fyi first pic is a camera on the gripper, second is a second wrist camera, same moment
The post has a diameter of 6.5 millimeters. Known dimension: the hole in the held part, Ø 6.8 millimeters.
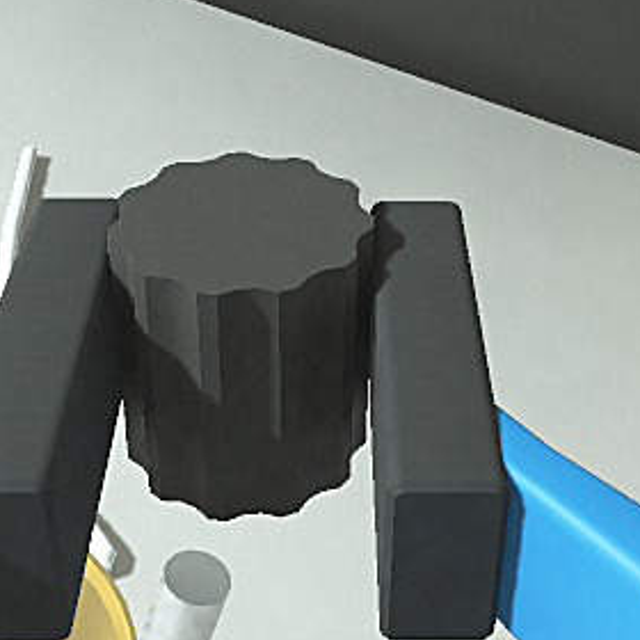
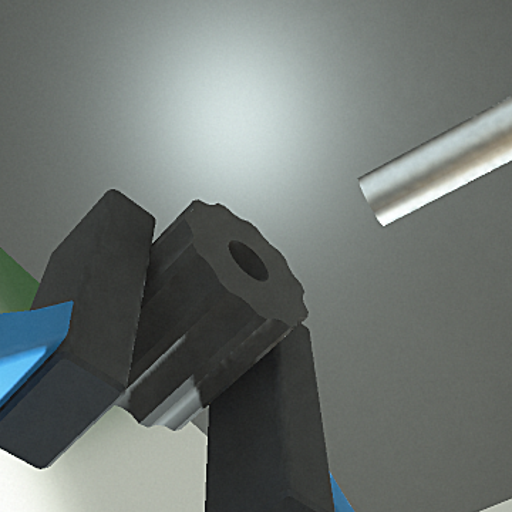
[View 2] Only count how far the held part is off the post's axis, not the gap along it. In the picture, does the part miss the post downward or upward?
It misses upward in the picture.
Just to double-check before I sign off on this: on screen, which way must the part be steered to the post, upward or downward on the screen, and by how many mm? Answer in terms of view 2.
Downward, 0.6 mm
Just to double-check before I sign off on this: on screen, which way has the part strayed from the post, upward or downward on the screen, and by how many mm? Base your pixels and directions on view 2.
Upward, 0.6 mm
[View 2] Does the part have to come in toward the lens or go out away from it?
in
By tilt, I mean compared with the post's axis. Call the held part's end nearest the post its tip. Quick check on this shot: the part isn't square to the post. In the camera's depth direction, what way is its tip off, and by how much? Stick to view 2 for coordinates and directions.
Toward the camera, 8°
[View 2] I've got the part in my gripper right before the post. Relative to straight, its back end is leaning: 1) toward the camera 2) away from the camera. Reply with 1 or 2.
2
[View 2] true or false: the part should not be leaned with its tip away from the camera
false
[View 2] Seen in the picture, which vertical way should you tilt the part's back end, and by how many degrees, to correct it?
Up, 15°
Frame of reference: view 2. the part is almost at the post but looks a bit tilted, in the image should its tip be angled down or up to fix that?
its tip should be angled down.
